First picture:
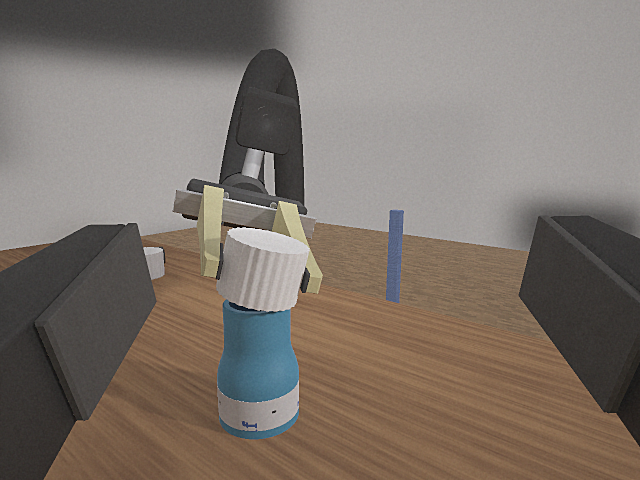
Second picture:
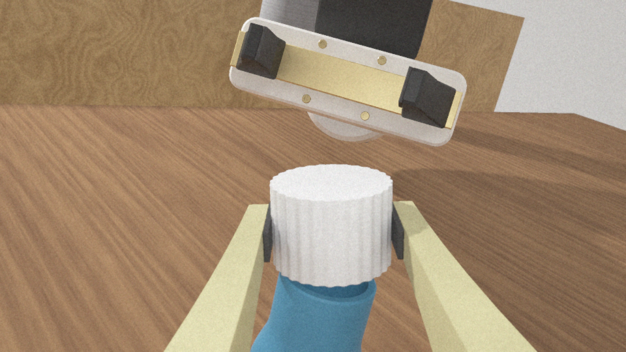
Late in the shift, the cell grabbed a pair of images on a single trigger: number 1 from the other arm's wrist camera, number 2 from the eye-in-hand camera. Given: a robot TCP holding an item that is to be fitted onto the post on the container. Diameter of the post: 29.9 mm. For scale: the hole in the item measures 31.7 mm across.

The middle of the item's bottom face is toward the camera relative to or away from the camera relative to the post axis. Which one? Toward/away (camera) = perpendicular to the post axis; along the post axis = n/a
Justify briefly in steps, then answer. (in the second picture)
The second picture: leading end at [332, 258], post at [329, 274]
The first picture: leading end at [256, 293], post at [256, 301]
Let g be the gap along the axis, d the offset away from the second picture's camera, and s the offset to the right in the second picture
s ≈ -0.3 mm
In the second picture it looks 4.8 mm out along the axis: 0.87 g + 0.49 d = 4.8
In the first picture it looks 3.4 mm out along the axis: 0.94 g - 0.35 d + 0.03 s = 3.4
Solving: g = 4.4 mm, d = 2.0 mm
Answer: Away

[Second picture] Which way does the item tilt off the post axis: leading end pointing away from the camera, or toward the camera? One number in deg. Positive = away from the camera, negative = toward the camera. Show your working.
Leading end at [332, 258]
20 mm back along its center line: [331, 196]
If it were straight, that would be at [347, 199]
The difference has a component of 0.6 px away from the camera
At about 1.25 px/mm, that's 0.6 / 1.25 = 0.5 mm
Its top leans asin(0.5 / 20) = 1° that way, so its leading end points toward the camera
Answer: -1

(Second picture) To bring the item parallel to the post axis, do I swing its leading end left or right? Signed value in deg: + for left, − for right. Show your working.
Leading end at [332, 258]
20 mm back along its center line: [331, 196]
If it were straight, that would be at [347, 199]
The difference has a component of 16.1 px left
At about 3.42 px/mm, that's 16.1 / 3.42 = 4.7 mm
Its top leans asin(4.7 / 20) = 14° that way, so its leading end points right
Answer: +14
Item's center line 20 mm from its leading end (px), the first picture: [266, 250]
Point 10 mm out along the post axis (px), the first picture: [256, 279]
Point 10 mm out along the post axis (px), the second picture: [336, 245]
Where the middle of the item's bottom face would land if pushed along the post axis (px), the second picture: [328, 271]
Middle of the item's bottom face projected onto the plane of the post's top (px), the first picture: [257, 302]

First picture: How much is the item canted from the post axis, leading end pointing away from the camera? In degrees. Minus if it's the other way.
+2

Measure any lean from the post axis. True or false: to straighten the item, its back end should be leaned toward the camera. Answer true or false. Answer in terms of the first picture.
false
